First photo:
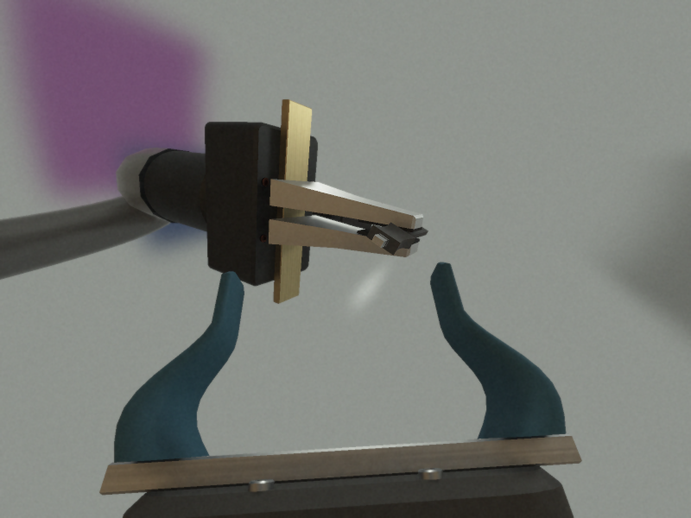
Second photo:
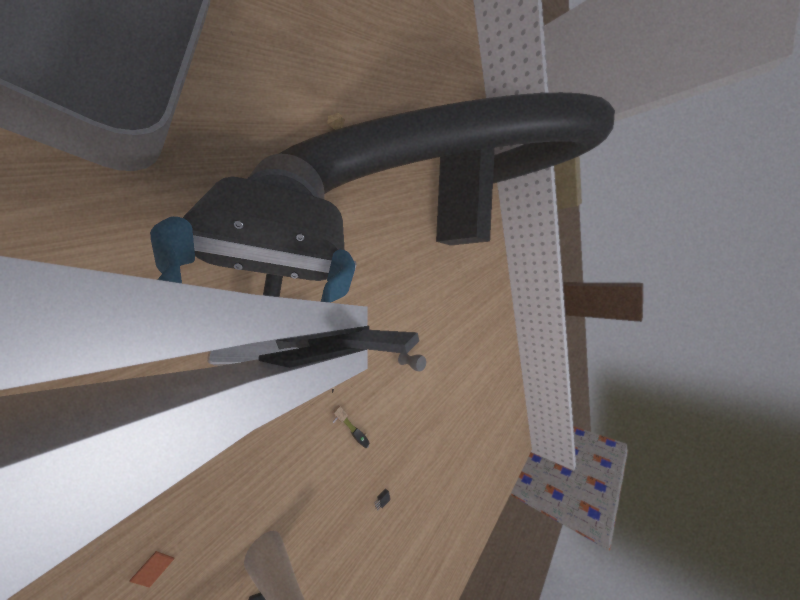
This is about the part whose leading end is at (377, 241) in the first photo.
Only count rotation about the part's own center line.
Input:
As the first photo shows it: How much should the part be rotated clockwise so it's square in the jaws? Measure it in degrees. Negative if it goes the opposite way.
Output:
-21
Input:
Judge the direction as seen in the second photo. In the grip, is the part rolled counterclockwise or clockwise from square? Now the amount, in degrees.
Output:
21° counterclockwise
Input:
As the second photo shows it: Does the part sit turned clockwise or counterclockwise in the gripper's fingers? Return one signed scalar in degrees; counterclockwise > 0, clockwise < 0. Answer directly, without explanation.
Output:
21
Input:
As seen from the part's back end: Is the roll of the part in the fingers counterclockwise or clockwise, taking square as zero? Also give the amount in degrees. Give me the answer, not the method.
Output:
21° counterclockwise
